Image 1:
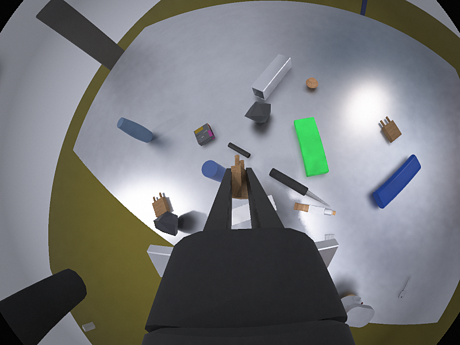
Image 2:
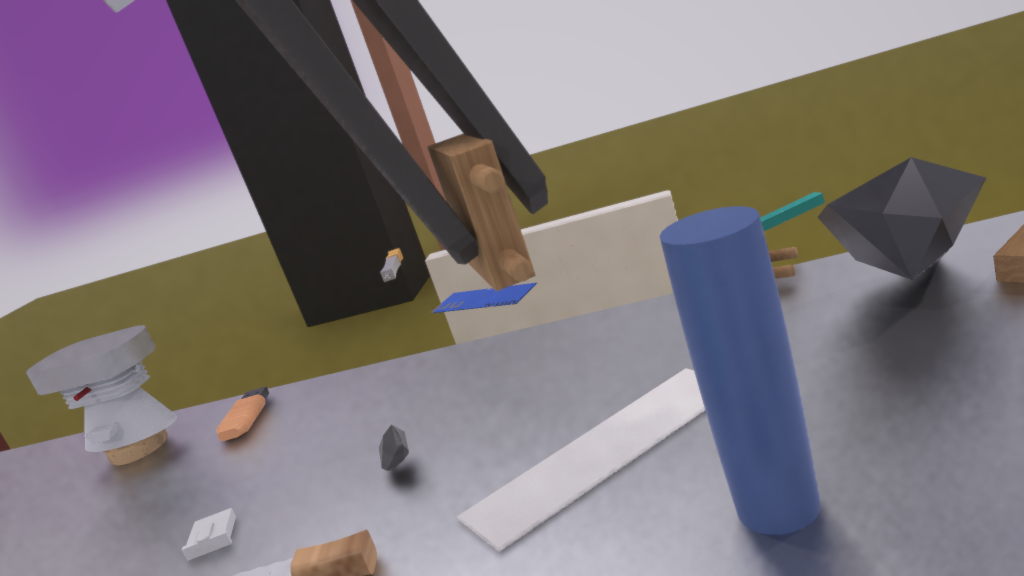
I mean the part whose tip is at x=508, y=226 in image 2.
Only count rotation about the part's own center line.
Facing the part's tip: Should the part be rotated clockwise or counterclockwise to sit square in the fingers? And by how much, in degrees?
Counterclockwise, 16°

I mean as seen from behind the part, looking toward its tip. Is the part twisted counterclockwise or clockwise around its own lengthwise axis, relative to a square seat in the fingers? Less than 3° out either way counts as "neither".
Counterclockwise

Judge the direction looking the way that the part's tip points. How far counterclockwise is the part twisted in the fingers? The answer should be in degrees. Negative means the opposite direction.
16
